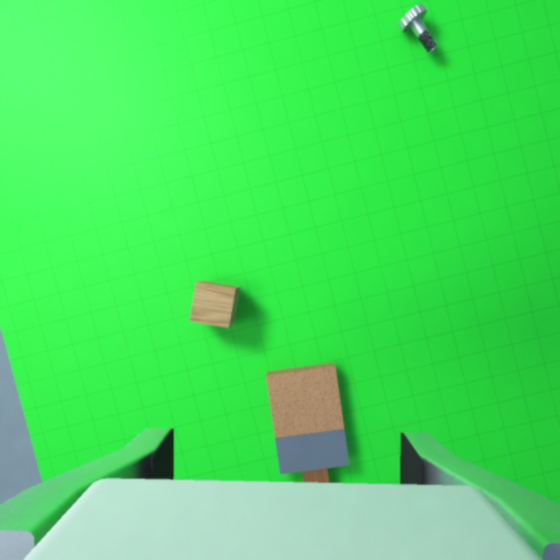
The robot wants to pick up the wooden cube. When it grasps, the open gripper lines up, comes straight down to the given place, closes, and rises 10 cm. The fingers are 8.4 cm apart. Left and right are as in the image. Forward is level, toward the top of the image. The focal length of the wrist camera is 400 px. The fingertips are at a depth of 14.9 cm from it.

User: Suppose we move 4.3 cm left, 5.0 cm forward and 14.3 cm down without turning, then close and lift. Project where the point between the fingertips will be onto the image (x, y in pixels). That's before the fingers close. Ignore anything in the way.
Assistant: (227, 295)

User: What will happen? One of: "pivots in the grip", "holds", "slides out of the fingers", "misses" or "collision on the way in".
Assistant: holds

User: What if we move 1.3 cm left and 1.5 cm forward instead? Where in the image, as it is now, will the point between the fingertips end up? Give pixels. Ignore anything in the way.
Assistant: (252, 416)

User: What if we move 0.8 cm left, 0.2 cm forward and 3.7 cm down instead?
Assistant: (270, 414)

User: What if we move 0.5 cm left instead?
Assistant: (273, 455)

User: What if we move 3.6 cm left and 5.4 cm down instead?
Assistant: (215, 405)

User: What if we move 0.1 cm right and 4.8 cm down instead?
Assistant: (287, 410)

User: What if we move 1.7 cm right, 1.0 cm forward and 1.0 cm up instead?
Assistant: (334, 441)

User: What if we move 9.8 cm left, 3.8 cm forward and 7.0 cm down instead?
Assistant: (107, 327)

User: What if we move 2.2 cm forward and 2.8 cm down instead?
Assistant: (286, 376)
